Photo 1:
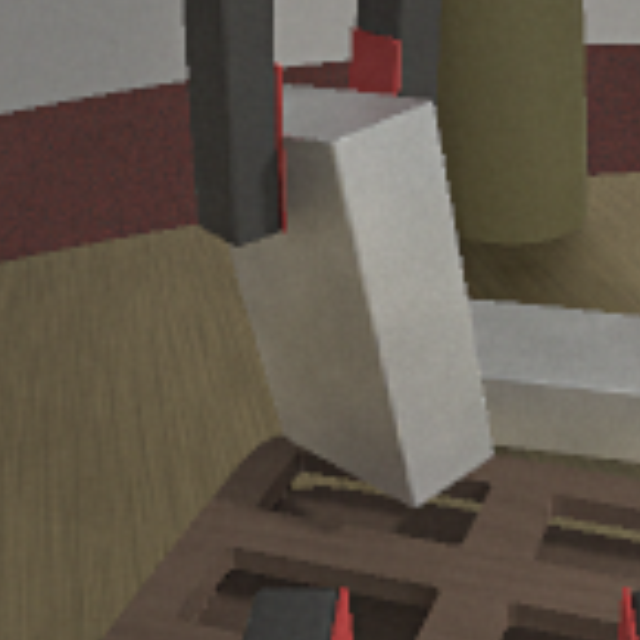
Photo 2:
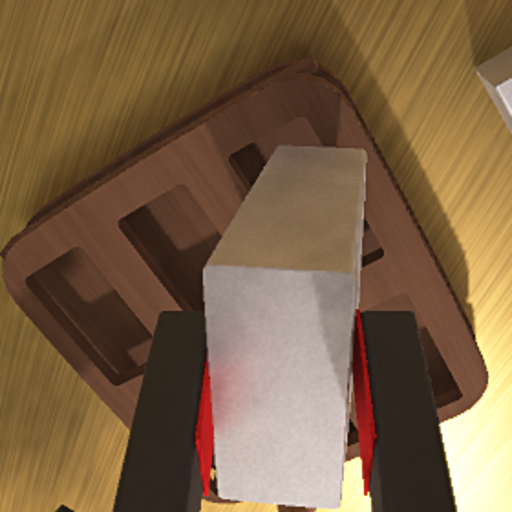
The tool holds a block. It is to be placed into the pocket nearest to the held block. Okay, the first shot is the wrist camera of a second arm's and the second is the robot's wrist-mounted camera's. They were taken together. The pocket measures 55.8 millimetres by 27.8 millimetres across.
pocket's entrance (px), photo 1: [374, 495]
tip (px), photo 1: [384, 444]
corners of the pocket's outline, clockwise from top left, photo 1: [297, 450], [493, 483], [462, 546], [253, 508]
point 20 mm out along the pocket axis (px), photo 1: [370, 429]
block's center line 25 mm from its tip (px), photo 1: [363, 358]
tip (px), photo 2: [318, 234]
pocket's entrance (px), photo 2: [309, 207]
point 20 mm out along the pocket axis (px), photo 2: [310, 235]
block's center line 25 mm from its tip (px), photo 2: [310, 267]
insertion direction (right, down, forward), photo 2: [0.00, -0.54, 0.84]
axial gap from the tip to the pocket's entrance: 15.2 mm
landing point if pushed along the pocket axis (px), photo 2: [317, 213]
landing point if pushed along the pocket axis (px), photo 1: [386, 494]
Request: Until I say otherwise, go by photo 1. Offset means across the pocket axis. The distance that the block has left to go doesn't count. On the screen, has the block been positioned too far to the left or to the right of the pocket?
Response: It has been positioned too far to the right.
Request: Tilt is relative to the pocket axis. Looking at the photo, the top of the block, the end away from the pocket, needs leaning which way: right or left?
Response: right
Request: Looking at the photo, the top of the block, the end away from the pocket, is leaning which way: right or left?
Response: left
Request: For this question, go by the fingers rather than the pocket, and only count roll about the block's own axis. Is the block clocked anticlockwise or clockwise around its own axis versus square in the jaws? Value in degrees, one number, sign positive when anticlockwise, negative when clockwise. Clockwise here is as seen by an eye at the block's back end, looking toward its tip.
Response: -0.5
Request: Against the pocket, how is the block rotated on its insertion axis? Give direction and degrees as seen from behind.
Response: Clockwise 30.0°
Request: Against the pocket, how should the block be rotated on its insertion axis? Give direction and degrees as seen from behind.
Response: Anticlockwise 30.0°
